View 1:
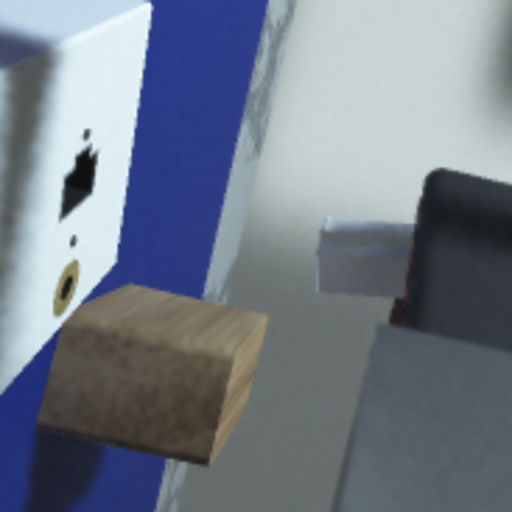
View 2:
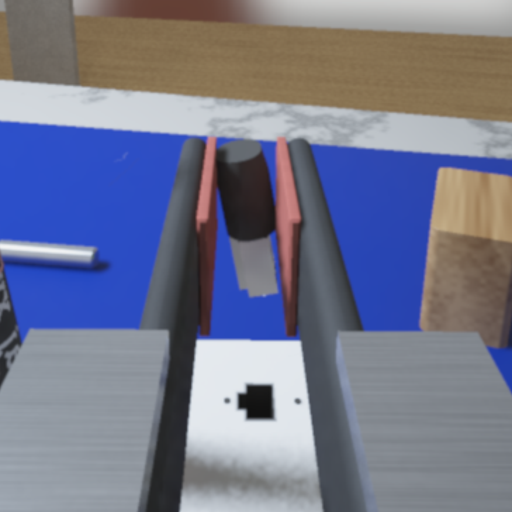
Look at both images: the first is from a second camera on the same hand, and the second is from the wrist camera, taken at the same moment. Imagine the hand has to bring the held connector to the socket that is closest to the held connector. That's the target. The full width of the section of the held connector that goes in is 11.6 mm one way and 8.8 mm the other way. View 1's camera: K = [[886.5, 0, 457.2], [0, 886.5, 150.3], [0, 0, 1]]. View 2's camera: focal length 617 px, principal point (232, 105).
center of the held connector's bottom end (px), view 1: (322, 255)
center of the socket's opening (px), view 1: (79, 185)
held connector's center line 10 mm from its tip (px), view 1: (386, 260)
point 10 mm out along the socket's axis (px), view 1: (142, 199)
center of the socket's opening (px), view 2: (259, 401)
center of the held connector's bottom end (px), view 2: (262, 280)
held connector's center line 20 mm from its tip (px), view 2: (248, 206)
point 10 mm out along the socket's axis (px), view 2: (260, 370)
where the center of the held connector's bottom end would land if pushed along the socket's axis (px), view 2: (260, 414)
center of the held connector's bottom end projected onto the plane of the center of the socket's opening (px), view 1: (66, 196)
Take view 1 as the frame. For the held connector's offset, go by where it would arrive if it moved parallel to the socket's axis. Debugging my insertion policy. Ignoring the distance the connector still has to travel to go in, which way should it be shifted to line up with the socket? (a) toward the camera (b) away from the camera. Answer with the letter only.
b
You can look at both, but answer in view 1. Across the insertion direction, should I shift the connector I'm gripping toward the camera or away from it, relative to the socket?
I should shift it away from the camera.
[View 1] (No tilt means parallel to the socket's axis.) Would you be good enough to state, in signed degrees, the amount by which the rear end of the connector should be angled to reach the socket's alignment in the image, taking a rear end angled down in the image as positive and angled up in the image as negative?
+9°
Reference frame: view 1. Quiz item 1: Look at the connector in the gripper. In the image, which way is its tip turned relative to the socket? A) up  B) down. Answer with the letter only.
B
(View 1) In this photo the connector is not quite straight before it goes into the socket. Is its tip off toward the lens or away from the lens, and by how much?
Away from the lens, 5°
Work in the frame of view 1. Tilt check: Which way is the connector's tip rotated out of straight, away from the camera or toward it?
The tip is rotated 5° away from the camera.
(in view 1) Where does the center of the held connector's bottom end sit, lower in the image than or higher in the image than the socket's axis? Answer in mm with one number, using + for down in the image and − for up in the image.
2.1
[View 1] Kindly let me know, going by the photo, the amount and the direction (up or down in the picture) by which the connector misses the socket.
Down, 2.1 mm
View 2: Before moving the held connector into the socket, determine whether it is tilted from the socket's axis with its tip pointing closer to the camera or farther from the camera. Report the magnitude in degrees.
1° farther
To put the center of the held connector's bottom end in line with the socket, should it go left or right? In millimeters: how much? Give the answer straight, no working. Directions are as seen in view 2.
0.3 mm left
